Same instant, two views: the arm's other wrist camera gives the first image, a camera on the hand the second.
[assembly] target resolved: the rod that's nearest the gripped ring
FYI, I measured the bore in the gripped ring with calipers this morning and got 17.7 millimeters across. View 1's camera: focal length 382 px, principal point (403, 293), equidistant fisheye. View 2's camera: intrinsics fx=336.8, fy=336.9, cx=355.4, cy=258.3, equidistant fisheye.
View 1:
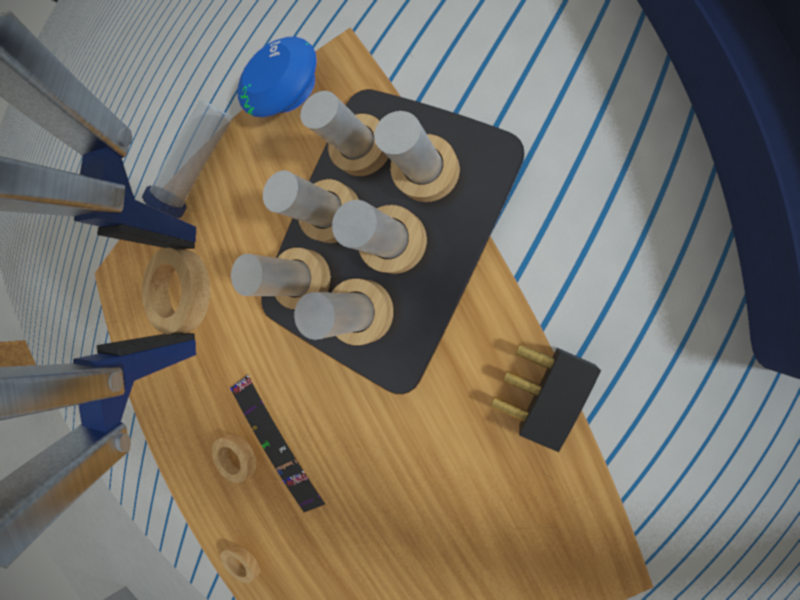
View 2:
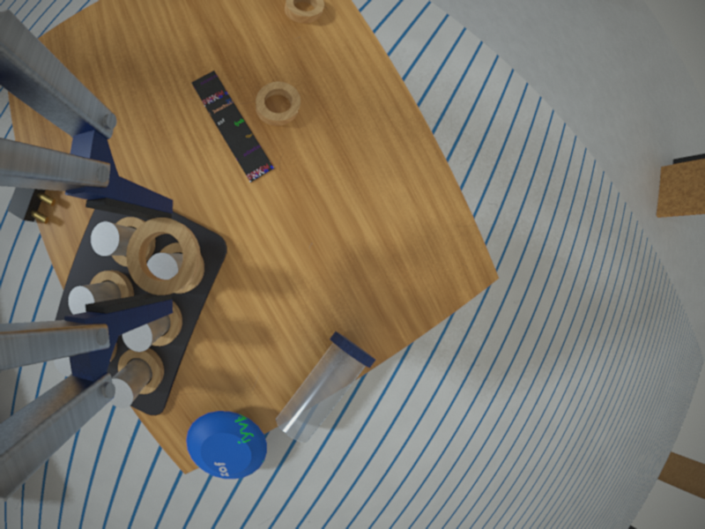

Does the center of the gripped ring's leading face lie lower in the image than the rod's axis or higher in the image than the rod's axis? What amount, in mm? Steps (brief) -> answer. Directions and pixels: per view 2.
Leading end at (166, 256), rod at (161, 270)
Gap along the axis ≈ 23.9 mm
Pushed straight on, it lands at (179, 256)
Its miss has a component of 13.9 px toward the top of the picture
Scale that way ≈ 2.21 px/mm
Offset = 13.9 / 2.21 = 6.3 mm
So: higher, 6.3 mm
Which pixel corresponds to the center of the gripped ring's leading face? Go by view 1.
(183, 290)
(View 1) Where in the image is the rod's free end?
(246, 274)
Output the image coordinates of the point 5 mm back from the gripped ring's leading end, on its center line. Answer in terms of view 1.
(172, 290)
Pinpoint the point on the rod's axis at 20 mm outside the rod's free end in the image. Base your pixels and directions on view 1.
(208, 272)
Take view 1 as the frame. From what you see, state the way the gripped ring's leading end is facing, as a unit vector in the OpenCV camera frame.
[0.29, 0.00, 0.96]
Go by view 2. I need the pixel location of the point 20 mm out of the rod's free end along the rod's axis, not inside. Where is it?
(148, 272)
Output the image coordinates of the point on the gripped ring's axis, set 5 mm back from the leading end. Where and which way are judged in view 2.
(163, 256)
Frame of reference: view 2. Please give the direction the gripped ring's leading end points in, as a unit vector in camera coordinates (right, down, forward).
[-0.29, 0.00, 0.96]
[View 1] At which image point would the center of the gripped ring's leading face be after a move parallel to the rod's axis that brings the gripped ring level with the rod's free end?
(229, 291)
